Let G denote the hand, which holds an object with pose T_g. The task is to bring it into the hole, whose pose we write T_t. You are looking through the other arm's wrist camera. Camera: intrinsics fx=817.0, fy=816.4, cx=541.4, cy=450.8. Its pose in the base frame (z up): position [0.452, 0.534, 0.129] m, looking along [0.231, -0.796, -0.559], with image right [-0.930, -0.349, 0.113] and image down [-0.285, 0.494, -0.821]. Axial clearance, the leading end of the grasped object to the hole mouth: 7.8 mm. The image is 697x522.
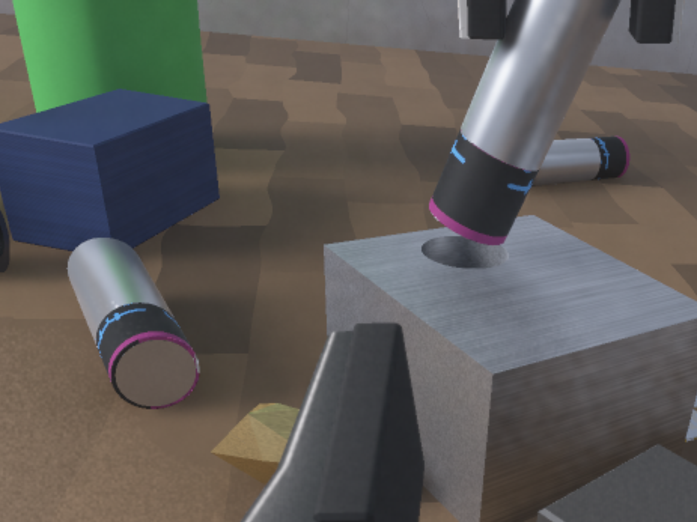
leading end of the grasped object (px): (467, 223)
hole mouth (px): (465, 251)
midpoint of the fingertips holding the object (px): (568, 36)
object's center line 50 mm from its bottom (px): (556, 25)
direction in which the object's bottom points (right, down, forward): [-0.44, 0.74, 0.51]
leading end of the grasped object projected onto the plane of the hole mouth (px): (465, 253)
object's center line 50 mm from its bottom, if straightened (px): (481, 0)

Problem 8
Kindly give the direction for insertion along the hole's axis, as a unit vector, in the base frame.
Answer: [0.00, 0.00, -1.00]

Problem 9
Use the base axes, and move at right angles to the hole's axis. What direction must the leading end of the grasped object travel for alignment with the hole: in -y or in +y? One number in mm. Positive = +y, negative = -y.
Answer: -0.9

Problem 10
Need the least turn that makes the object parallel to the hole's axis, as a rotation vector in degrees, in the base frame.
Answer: [-7, 19, 0]
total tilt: 20 degrees
